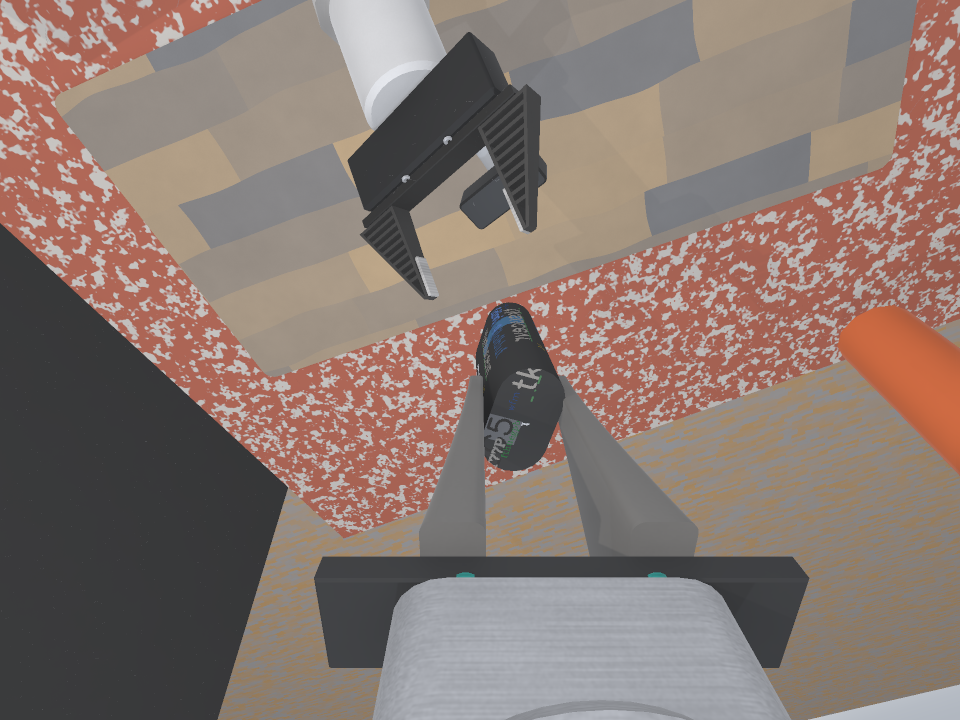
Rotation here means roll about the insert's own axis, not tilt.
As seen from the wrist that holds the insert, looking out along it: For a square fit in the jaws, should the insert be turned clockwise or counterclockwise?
counterclockwise
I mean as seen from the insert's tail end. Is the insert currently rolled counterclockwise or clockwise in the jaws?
clockwise
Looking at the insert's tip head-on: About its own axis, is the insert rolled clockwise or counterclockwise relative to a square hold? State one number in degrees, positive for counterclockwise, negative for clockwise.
17
